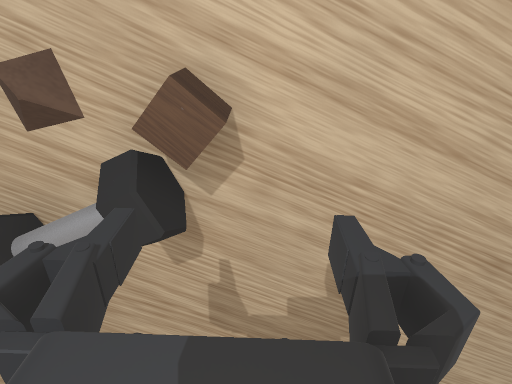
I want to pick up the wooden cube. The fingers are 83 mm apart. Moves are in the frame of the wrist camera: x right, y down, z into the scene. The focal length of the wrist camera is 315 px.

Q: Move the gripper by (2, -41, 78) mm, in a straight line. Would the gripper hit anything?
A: Yes.
